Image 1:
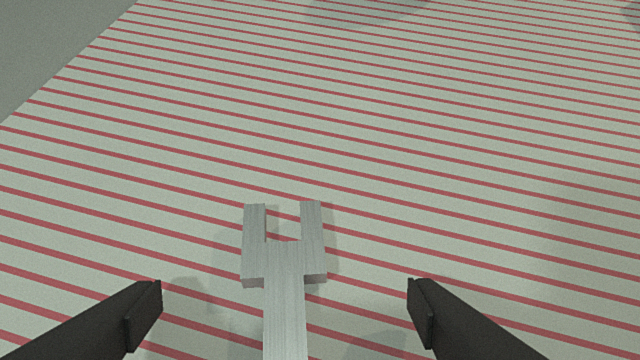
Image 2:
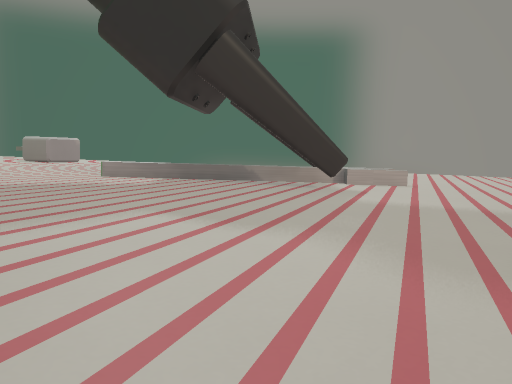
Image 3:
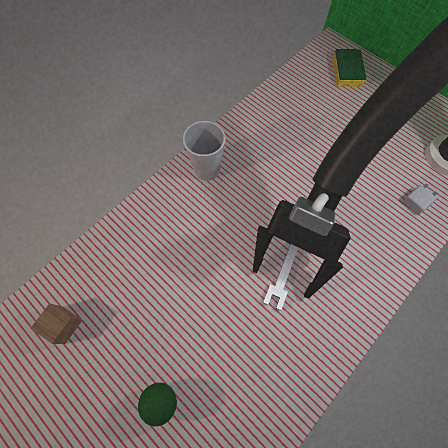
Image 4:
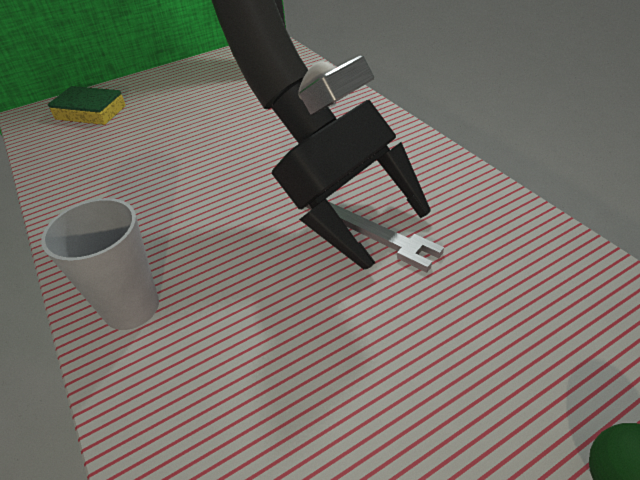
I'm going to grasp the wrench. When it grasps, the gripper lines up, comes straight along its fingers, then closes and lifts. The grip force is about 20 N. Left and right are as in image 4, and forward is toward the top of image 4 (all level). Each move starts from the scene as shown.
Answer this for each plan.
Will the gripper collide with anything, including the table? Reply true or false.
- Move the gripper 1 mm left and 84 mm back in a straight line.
true
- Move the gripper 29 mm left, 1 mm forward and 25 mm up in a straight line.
false
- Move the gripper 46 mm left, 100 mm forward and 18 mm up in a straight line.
false
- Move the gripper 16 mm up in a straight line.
false
